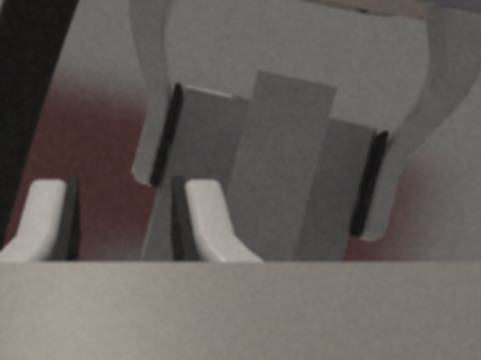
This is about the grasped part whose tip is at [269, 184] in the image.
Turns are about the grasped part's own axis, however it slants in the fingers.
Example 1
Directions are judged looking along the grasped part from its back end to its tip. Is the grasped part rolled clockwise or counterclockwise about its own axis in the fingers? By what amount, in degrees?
0°
